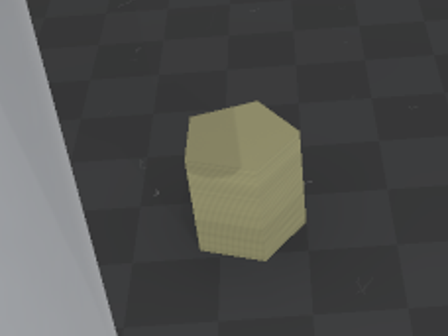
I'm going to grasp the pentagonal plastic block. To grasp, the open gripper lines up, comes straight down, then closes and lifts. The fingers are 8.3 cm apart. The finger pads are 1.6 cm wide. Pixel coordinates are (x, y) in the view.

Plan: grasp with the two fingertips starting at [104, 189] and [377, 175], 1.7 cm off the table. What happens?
It's held firmly, and lifts cleanly.
